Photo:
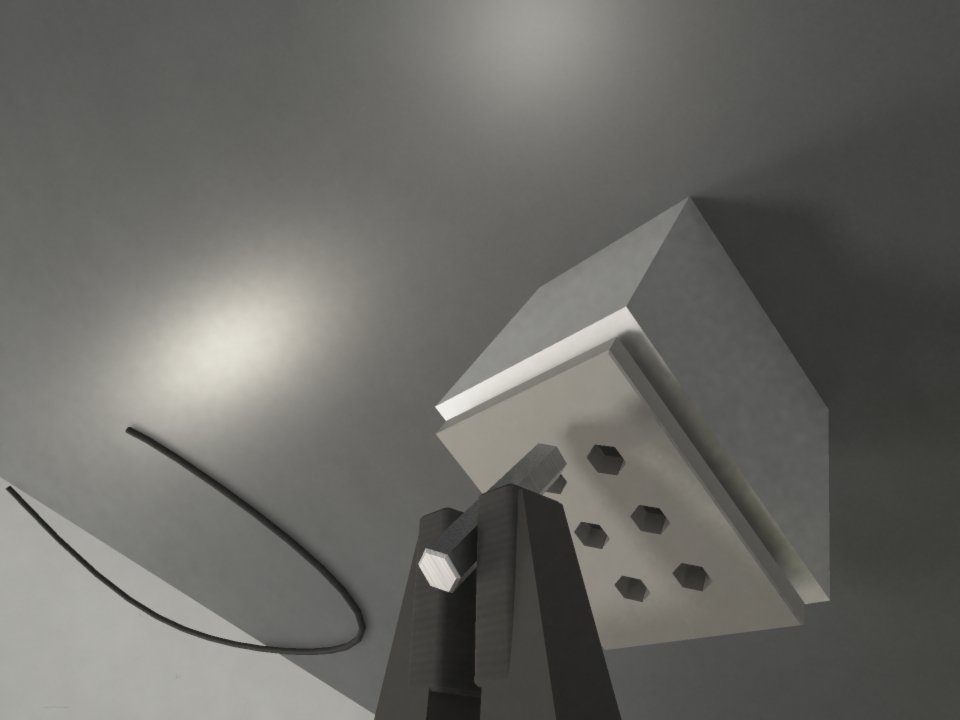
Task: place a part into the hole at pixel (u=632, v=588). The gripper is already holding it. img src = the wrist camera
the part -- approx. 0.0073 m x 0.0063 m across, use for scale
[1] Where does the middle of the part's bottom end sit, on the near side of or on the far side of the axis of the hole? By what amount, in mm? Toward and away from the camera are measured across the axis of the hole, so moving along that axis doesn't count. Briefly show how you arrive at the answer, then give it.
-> Tip at [549, 459], hole at [632, 588]
Gap along the axis ≈ 8.2 mm
Pushed straight in, it lands at [563, 433]
Its miss has a component of 112.8 px to the near side
Scale that way ≈ 3.5 px/mm
Offset = 112.8 / 3.5 = 32.2 mm
Answer: 32.2 mm to the near side

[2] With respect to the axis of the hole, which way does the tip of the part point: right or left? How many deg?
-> 8 deg right

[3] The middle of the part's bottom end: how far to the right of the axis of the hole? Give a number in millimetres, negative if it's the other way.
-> -23.7

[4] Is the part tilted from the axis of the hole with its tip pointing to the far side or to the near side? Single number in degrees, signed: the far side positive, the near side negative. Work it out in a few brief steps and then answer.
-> Tip at [549, 459]
30 mm back along its center line: [460, 549]
If it were straight, that would be at [481, 582]
The difference has a component of 16.9 px to the near side
At about 4.3 px/mm, that's 16.9 / 4.3 = 3.9 mm
Its tail end leans asin(3.9 / 30) = 7° that way, so its tip points to the far side
Answer: 7
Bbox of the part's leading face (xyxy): [535, 444, 564, 473]
